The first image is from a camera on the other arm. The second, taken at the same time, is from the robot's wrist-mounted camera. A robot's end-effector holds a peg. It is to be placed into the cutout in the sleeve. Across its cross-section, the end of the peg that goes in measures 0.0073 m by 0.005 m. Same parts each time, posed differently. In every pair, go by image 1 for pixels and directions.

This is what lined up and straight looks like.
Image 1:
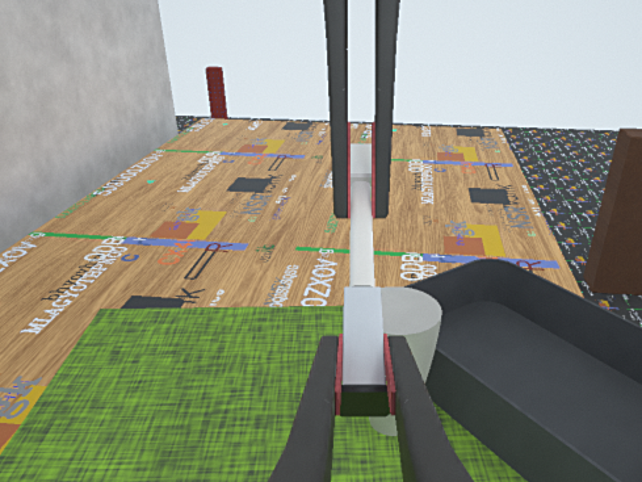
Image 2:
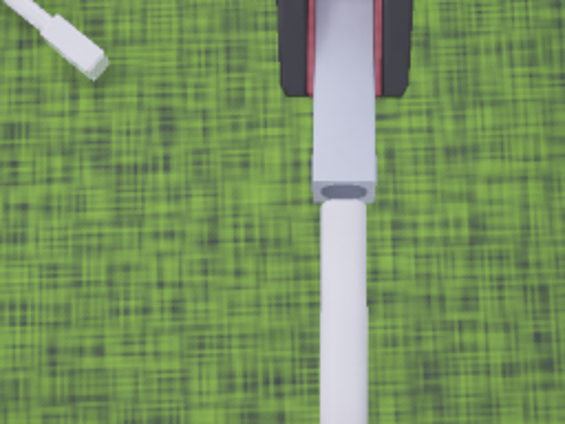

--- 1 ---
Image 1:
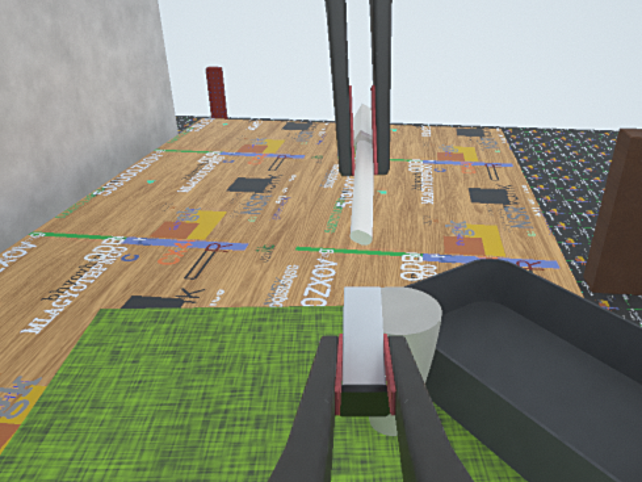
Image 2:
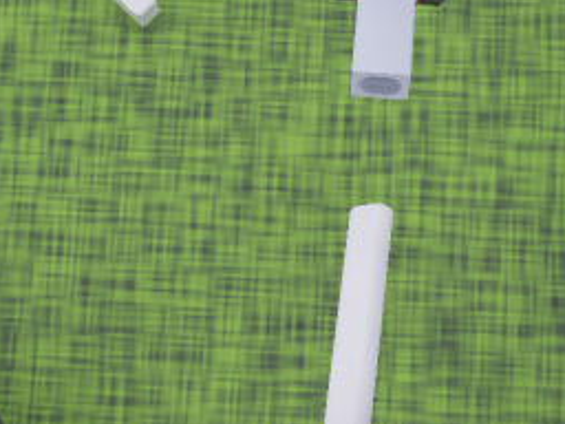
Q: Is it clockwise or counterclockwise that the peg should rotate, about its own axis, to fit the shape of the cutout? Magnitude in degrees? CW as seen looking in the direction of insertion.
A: clockwise, 29°
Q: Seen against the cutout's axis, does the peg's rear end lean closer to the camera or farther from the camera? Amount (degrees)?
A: closer, 2°
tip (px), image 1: [361, 237]
